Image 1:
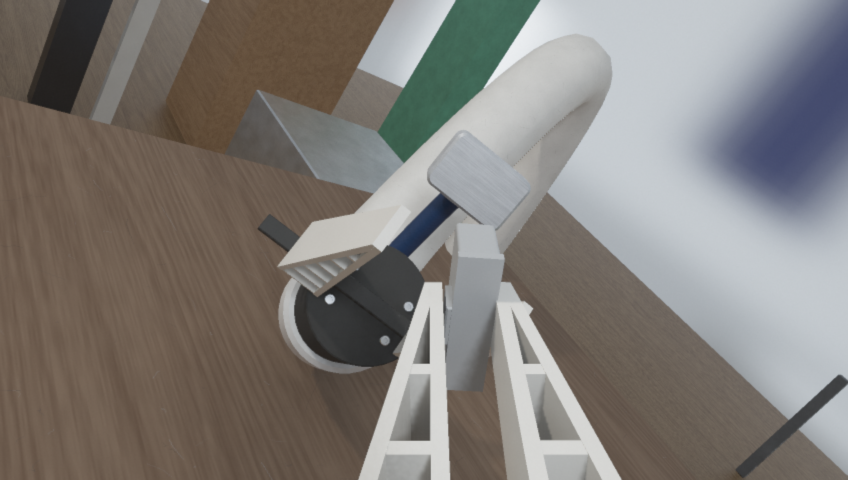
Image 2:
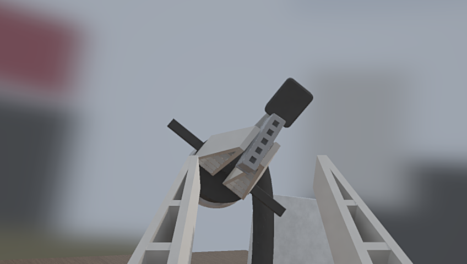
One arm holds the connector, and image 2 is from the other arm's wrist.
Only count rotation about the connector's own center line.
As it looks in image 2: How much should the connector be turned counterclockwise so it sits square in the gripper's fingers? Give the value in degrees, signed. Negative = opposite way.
-5
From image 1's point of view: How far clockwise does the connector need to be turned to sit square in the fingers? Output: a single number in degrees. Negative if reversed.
-5
